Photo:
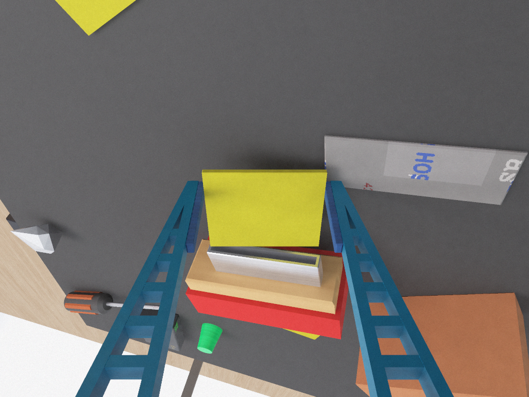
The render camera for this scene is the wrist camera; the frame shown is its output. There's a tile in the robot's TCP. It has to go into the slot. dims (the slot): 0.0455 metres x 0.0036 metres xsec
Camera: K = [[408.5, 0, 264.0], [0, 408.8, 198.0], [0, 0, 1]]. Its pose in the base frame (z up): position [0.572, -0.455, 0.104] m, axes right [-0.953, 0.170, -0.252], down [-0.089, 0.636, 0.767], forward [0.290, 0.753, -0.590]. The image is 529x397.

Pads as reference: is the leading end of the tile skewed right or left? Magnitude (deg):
0°
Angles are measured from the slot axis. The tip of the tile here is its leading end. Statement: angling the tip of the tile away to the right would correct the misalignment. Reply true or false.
true
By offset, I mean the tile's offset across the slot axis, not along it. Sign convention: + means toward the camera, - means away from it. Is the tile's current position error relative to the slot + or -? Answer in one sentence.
The error is -.
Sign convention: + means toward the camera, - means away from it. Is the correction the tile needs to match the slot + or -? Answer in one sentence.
The correction is +.
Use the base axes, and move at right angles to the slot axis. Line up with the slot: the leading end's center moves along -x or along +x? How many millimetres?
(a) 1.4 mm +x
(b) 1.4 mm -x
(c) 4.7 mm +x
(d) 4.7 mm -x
a
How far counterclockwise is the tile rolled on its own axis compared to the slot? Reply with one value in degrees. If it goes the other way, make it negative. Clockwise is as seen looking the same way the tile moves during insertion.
16
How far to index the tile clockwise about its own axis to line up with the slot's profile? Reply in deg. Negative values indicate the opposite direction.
16
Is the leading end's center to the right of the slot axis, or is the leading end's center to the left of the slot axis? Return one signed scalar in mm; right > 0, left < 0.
2.1
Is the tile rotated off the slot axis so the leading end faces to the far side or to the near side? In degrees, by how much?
near side, 8°
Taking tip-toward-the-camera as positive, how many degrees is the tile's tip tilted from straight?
8 degrees
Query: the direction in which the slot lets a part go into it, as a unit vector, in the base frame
[0.00, 1.00, 0.00]
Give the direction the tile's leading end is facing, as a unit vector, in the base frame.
[0.11, 0.97, 0.23]
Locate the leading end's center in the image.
[264, 244]
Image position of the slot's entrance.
[261, 253]
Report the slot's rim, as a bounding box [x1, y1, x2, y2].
[210, 243, 316, 264]
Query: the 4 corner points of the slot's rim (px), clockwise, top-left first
[213, 243], [316, 257], [315, 264], [210, 250]
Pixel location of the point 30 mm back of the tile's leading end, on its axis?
[264, 186]
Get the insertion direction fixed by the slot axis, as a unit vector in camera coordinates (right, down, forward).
[0.17, 0.64, 0.75]
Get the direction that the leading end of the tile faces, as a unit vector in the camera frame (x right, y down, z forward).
[0.00, 0.78, 0.63]
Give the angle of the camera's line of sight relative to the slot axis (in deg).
34°
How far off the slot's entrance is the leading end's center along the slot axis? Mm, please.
4.0 mm
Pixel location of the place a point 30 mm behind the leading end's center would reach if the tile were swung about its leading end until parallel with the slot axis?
[250, 198]
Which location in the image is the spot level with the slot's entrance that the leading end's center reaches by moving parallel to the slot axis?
[266, 250]
